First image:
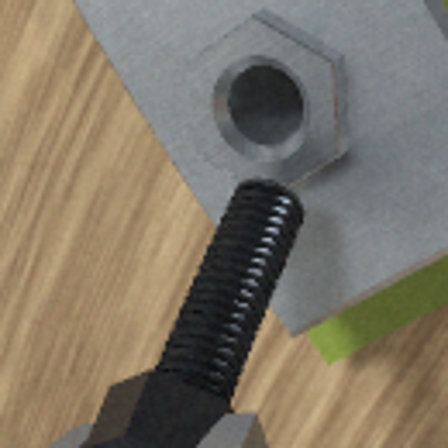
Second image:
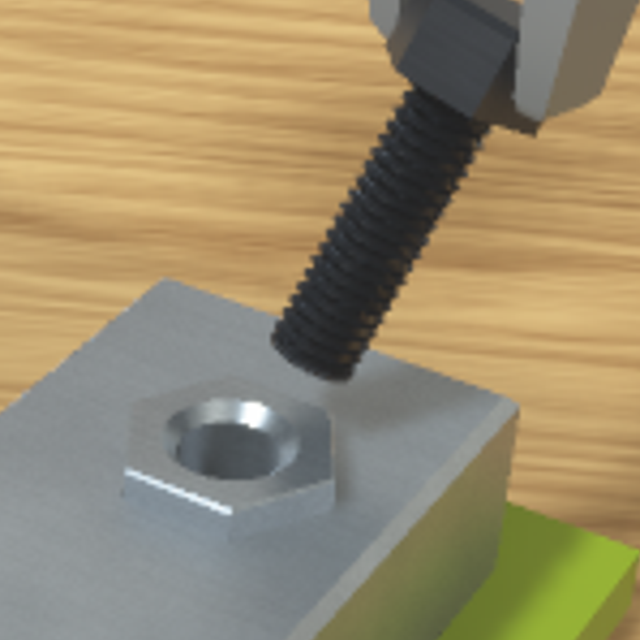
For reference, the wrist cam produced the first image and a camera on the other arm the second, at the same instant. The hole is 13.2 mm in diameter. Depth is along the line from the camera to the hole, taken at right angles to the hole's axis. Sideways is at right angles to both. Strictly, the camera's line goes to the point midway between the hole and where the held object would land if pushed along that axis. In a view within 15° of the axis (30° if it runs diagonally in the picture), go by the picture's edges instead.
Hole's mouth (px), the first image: [260, 109]
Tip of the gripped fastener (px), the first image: [270, 202]
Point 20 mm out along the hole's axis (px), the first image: [204, 152]
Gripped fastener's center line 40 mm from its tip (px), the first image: [177, 426]
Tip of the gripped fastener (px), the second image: [309, 358]
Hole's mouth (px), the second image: [230, 439]
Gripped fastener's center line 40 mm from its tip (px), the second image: [466, 77]
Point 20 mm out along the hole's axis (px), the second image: [239, 301]
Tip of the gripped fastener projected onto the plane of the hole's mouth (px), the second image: [305, 401]
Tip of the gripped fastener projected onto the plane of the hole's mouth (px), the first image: [286, 187]

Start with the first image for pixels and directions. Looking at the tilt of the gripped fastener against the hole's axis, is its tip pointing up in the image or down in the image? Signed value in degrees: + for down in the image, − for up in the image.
-19

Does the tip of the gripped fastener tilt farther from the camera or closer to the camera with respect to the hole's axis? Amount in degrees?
Closer, 19 deg
